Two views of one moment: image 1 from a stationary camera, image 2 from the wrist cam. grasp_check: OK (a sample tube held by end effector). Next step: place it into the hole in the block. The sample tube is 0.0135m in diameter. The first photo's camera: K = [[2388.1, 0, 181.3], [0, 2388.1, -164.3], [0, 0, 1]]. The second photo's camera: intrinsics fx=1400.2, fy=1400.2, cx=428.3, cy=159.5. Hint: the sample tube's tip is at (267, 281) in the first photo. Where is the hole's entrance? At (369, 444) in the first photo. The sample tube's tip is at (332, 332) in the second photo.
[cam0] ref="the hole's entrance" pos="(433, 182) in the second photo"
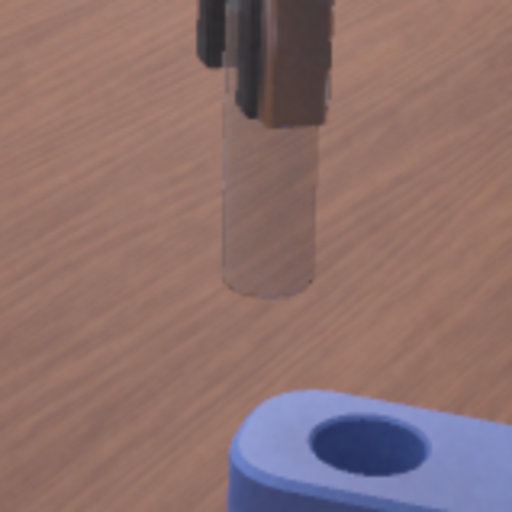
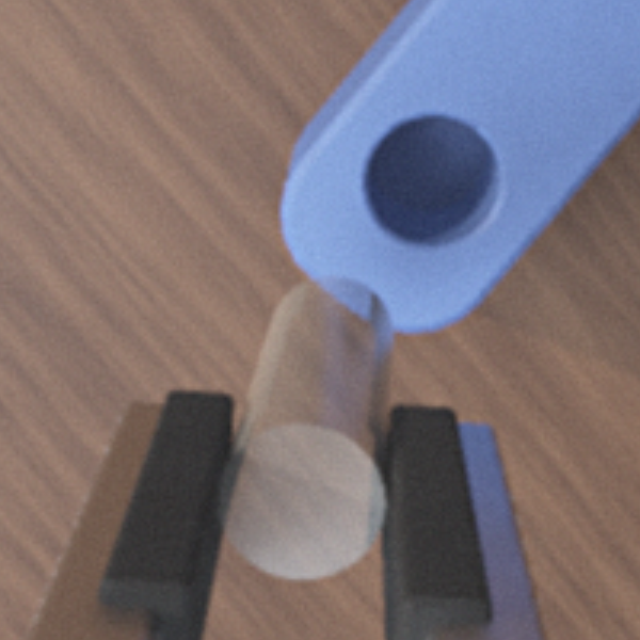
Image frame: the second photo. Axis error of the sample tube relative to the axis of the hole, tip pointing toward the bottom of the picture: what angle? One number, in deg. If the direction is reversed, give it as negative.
0
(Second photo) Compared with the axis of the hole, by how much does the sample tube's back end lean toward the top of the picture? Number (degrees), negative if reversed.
0
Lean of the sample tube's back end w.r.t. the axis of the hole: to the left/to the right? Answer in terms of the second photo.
Left
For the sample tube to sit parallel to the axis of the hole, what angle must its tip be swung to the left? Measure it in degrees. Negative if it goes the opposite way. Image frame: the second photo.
3
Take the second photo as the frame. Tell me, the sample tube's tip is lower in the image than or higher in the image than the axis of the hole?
Lower
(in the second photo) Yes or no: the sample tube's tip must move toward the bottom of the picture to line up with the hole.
No
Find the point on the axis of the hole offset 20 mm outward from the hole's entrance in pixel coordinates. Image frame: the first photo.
(376, 317)
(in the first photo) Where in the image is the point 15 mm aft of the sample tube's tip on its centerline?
(269, 184)
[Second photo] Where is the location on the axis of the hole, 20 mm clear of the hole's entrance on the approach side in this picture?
(444, 223)
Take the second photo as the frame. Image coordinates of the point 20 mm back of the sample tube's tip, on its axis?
(320, 400)
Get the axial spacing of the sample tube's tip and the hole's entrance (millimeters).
22
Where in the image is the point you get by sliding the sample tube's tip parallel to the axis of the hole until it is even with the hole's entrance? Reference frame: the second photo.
(335, 275)
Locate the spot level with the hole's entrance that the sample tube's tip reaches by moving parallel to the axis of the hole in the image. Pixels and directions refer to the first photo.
(261, 416)
